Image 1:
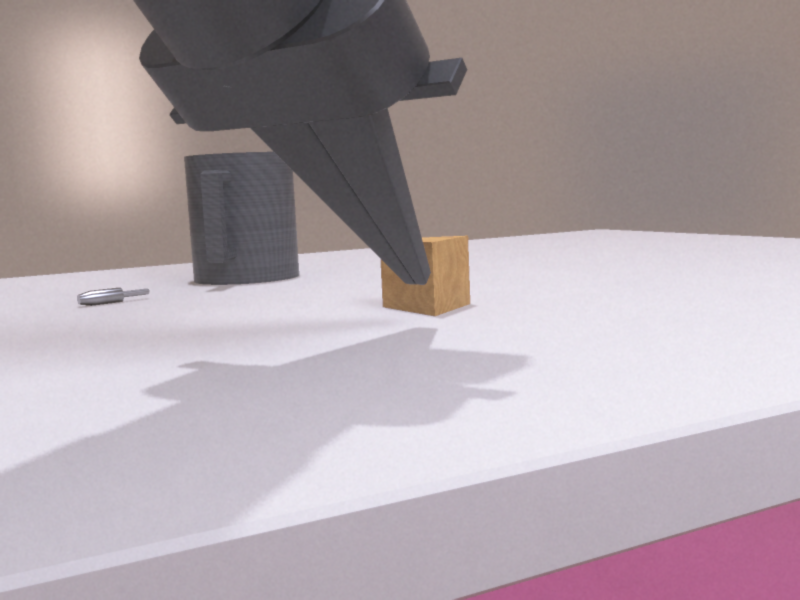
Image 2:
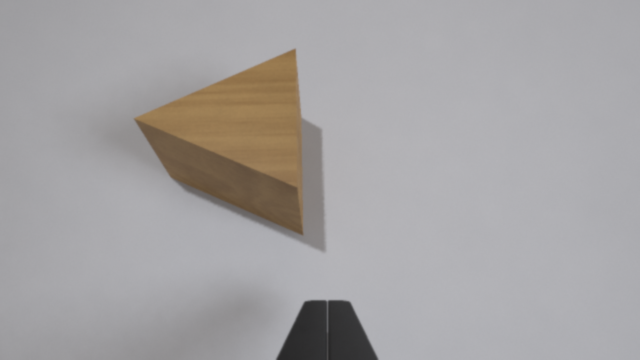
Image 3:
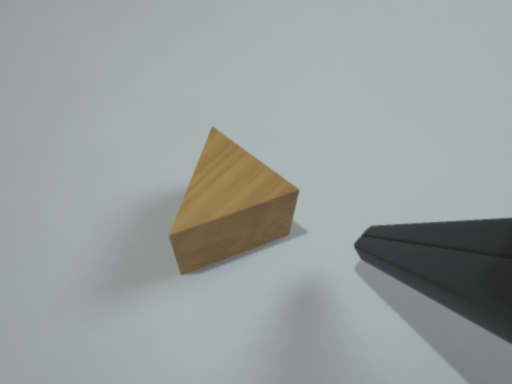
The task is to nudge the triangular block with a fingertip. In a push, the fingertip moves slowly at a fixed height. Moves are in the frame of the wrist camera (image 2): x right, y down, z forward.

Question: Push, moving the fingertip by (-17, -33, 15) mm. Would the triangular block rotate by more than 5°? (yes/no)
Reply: yes
